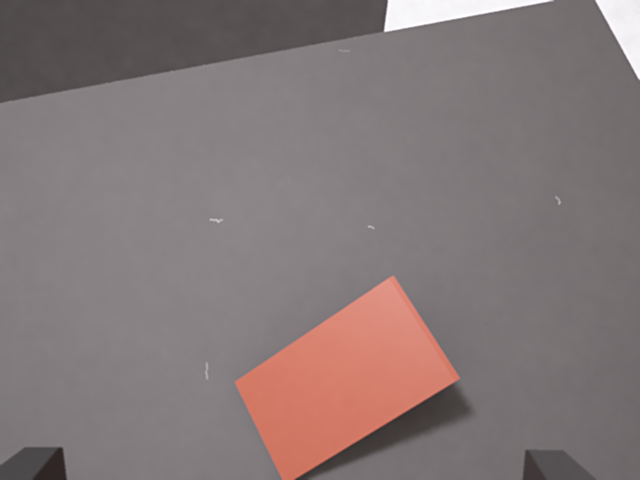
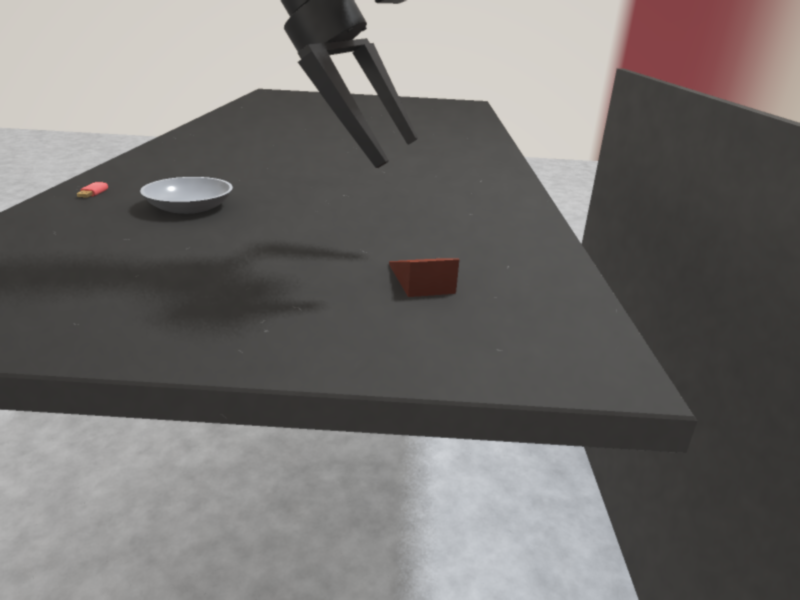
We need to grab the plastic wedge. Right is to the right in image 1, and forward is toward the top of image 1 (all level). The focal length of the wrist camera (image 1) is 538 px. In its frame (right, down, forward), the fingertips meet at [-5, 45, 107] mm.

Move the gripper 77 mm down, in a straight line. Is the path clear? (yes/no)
yes
